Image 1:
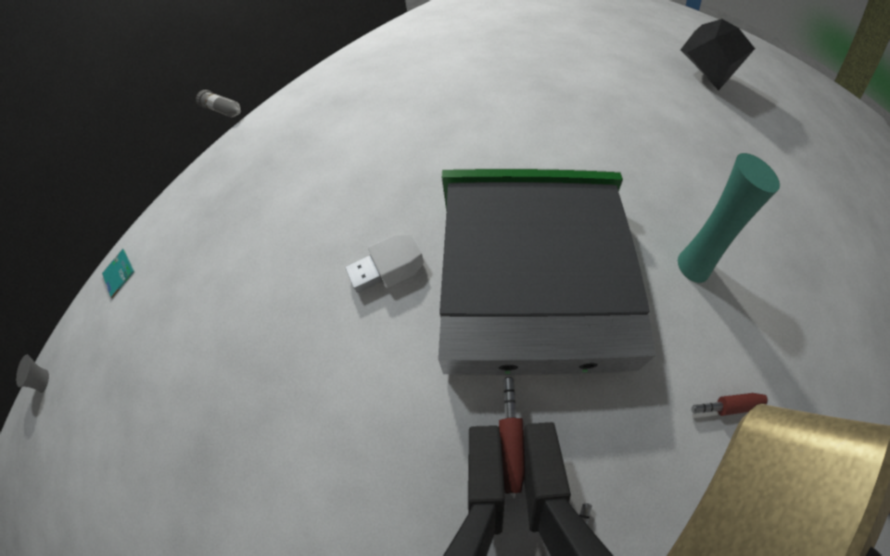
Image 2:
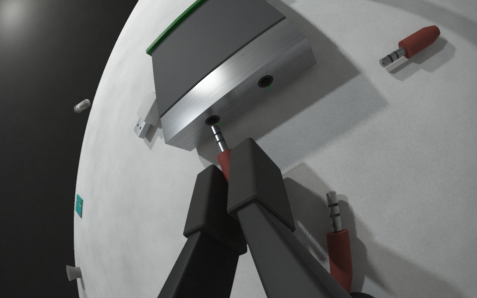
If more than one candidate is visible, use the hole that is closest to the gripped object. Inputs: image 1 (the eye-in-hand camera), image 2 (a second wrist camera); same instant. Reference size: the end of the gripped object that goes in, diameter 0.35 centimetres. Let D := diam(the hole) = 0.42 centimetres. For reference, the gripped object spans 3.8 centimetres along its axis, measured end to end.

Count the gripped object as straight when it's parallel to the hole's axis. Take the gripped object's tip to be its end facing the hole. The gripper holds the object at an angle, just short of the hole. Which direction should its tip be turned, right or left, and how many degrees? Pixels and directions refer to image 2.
Right, 2.8 degrees
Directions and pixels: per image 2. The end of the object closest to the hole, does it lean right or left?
It leans left.
